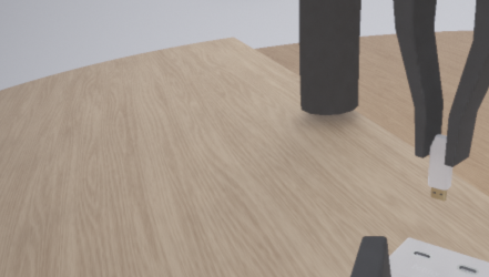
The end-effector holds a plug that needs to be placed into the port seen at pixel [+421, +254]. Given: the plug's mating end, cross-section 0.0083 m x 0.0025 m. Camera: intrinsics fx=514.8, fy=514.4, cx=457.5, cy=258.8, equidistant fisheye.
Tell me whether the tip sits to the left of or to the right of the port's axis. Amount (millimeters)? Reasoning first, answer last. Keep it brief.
Tip at (438, 198), port at (421, 254)
Gap along the axis ≈ 26.5 mm
Pushed straight in, it lands at (435, 243)
Its miss has a component of 12.5 px to the right
Scale that way ≈ 1.97 px/mm
Offset = 12.5 / 1.97 = 6.3 mm
Answer: Right, 6.3 mm
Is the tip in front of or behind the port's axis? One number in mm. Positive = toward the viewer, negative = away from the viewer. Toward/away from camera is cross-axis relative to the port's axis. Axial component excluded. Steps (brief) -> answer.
Tip at (438, 198), port at (421, 254)
Gap along the axis ≈ 26.5 mm
Pushed straight in, it lands at (435, 243)
Its miss has a component of 11.8 px away from the viewer
Scale that way ≈ 1.09 px/mm
Offset = 11.8 / 1.09 = 10.8 mm
Answer: -10.8
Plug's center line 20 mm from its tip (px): (441, 161)
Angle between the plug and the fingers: 0°
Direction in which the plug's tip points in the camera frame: [-0.08, 0.82, 0.56]
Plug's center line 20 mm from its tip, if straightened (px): (441, 161)
